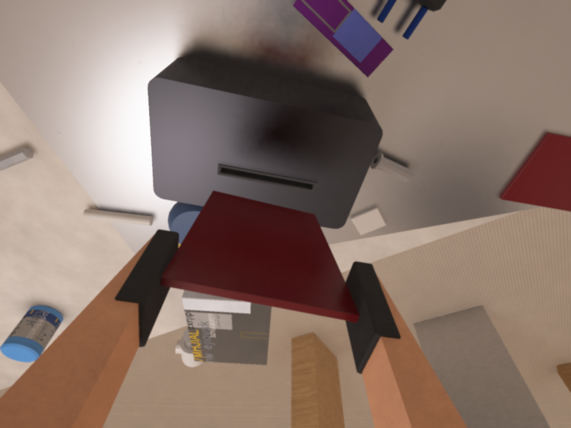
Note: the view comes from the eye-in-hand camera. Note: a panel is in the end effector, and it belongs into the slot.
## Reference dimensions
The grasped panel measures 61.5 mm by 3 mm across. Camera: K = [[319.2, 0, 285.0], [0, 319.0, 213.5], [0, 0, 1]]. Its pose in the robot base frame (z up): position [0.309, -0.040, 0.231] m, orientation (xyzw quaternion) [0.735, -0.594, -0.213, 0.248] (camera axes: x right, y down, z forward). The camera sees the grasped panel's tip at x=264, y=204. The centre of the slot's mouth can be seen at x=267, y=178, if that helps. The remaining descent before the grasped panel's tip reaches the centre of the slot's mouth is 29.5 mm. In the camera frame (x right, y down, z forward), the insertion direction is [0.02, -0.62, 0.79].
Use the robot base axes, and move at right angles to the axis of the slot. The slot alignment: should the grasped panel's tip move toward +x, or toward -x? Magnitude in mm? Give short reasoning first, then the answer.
Move to the right ≈ 0.0 mm, along [0.07, -1.00, 0.00]
Move away from the viewer ≈ 0.4 mm, along [-1.00, -0.07, 0.00]
x: 0.0 × 0.07 + 0.4 × -1.0 = -0.4 mm
Final answer: -x, 0.4 mm
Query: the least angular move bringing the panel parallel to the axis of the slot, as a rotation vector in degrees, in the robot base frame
[-1, -20, 0]
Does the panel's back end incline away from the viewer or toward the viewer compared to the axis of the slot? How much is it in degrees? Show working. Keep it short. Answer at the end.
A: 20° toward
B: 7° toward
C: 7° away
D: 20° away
If it were straight, the panel would be seen about 37° from end-on
It's seen about 17° from end-on
Its back end leans 37 - 17 = 20° toward the viewer, so its tip points away from the viewer
Final answer: A
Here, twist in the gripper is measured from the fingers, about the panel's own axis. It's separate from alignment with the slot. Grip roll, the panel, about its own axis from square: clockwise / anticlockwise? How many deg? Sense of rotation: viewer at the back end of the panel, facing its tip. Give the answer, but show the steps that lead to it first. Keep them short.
Across its tip, its midline runs from x=212, y=192 to x=314, y=216
Square in the fingers, that would run from x=212, y=195 to x=314, y=213
So it's rolled about 3° clockwise
Final answer: clockwise, 3°
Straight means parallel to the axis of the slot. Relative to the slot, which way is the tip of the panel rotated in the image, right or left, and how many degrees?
Left, 2 degrees
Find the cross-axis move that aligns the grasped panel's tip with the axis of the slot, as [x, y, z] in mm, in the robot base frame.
[-0.4, 0.0, 0.0]
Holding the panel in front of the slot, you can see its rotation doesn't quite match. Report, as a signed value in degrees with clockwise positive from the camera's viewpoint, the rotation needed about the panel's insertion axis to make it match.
-4 degrees
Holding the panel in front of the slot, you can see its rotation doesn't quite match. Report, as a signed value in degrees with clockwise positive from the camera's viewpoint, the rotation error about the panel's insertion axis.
+4 degrees
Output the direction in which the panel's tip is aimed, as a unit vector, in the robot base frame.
[-0.34, 0.01, -0.94]
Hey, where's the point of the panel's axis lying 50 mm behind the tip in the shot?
x=264, y=238
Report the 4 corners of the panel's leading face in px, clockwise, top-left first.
x=213, y=190, x=314, y=214, x=313, y=218, x=212, y=195
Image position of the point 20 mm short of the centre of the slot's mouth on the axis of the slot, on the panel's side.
x=265, y=196
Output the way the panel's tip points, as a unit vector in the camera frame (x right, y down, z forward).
[-0.06, -0.33, 0.94]
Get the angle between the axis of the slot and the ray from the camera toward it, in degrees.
32°
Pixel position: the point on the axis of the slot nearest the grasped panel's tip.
x=264, y=205
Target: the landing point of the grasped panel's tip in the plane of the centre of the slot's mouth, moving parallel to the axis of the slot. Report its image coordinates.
x=267, y=178
